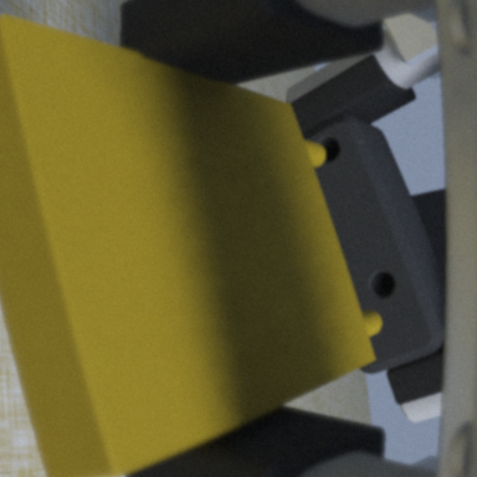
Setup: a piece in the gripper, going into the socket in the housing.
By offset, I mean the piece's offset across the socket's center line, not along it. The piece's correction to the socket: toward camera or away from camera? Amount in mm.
Away from camera, 7.7 mm.
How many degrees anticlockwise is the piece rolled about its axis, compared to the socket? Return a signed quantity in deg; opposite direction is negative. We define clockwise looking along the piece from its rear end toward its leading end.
-3.4
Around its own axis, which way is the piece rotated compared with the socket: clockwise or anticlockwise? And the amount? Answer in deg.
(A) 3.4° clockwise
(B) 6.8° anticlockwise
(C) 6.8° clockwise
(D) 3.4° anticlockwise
A
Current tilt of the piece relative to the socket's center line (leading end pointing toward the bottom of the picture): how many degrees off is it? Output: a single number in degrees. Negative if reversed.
-0.4
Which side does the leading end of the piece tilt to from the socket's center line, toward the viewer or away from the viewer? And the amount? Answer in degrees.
toward, 0.4°
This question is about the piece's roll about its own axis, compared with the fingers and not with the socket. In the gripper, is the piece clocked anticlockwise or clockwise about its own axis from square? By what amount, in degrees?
anticlockwise, 19.5°
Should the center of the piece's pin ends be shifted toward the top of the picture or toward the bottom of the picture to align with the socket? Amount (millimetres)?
up, 4.8 mm
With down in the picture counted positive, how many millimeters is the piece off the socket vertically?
4.8 mm
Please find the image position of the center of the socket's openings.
(355, 215)
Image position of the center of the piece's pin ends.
(343, 237)
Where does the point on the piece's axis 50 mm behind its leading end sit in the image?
(197, 239)
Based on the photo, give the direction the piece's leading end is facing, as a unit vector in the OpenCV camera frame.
[0.60, -0.03, 0.80]
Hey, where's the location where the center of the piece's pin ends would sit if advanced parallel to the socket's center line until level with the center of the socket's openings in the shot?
(384, 237)
